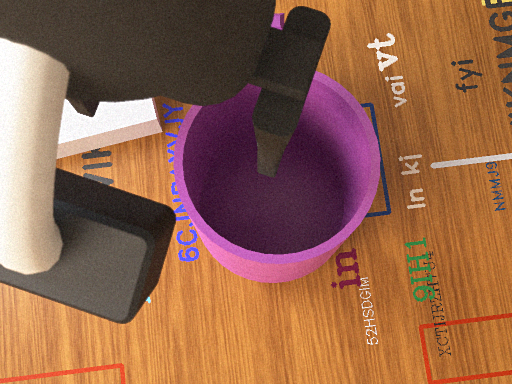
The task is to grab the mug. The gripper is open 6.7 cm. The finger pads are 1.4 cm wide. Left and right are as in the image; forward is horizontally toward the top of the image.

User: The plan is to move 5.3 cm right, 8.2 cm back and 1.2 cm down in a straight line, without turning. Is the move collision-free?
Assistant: No.
